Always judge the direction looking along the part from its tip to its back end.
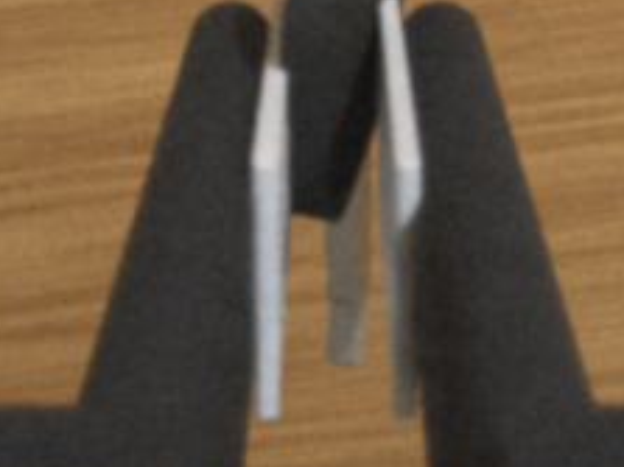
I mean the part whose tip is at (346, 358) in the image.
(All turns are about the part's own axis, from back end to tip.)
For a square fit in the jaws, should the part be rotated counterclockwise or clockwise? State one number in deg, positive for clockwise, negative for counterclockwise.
15
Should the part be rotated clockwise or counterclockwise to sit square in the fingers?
clockwise
